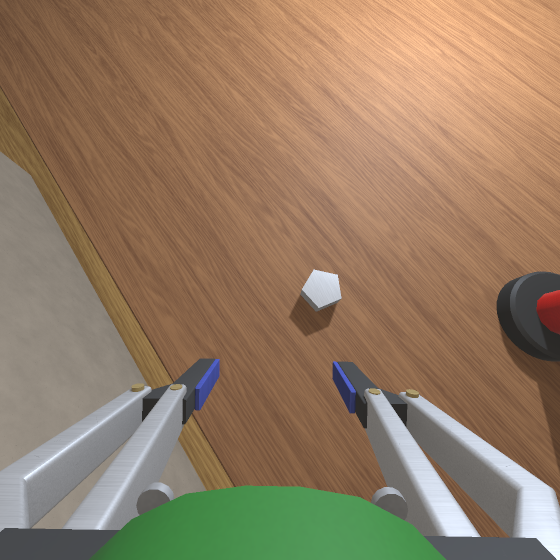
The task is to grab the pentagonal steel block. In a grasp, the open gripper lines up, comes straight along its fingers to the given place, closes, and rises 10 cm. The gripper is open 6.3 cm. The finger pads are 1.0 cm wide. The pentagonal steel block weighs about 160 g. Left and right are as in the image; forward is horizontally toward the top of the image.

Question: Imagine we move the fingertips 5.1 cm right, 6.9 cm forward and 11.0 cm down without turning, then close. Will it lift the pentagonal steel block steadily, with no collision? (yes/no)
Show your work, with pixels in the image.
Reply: Open fingertips: (295, 297) and (356, 299)
Their height above the table: 0.8 cm
Way in: clear.
The fingers overlap it by 1.3 cm from their tips.
Width at the pads: 3.5 cm
Once gripped, the pads press on it about 20° from head-on.
Weight: about 160 g
Center of mass: (321, 290)
The pads can hold that.
Answer: yes

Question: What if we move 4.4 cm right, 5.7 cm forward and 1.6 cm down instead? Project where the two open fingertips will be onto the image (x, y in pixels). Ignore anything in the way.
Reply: (295, 280) and (386, 282)

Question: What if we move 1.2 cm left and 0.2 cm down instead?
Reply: (199, 367) and (310, 370)
